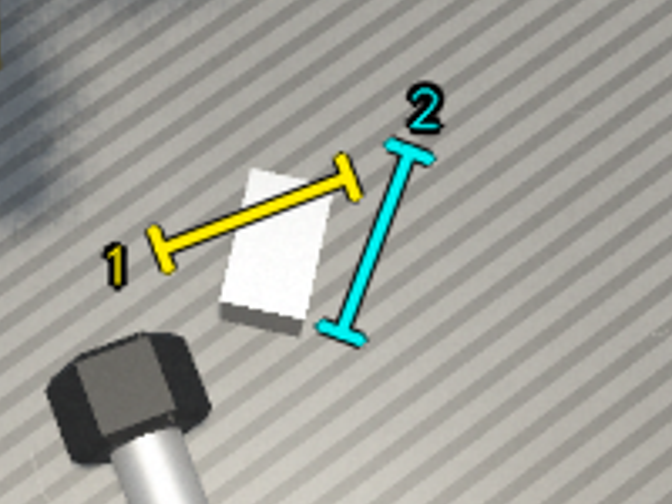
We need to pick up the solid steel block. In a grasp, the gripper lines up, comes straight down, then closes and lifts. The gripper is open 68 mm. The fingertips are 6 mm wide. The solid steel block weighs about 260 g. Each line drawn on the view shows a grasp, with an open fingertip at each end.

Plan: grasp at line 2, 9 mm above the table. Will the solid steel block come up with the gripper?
No.
